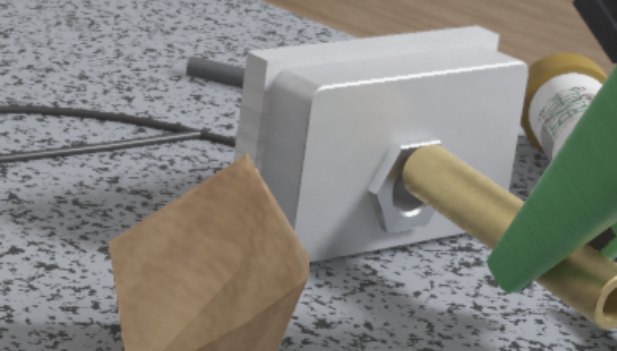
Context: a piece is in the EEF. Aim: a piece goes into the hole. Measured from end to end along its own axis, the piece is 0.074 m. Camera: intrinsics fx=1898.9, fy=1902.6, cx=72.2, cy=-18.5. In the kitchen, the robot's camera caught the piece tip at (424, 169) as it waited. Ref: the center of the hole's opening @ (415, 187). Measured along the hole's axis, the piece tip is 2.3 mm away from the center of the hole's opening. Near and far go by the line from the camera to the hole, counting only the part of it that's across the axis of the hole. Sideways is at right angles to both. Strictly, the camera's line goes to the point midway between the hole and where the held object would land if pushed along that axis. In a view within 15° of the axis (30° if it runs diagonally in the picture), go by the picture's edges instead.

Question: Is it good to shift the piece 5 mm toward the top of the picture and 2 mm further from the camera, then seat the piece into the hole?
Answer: Not yet. That move goes the wrong way. Tilt the piece's tail end 6 deg toward the top of the picture and 3 deg further from the camera, pivoting on its tip. Shift the piece 5 mm toward the bottom of the picture and 2 mm further from the camera. Then guide it straight in.
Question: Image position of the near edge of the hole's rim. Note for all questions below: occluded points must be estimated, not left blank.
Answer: (398, 179)
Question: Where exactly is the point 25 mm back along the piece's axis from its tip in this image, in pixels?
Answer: (484, 210)
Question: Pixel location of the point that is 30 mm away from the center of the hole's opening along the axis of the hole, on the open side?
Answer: (496, 229)
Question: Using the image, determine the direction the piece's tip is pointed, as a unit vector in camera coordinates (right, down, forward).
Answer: [-0.46, -0.34, 0.82]
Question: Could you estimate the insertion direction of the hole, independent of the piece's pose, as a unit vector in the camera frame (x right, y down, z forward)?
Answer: [-0.54, -0.27, 0.80]
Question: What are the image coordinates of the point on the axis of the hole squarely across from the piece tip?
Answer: (420, 190)
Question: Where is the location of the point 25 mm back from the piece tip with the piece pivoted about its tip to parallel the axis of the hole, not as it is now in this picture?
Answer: (492, 203)
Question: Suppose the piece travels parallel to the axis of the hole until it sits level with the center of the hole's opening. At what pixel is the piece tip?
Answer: (418, 166)
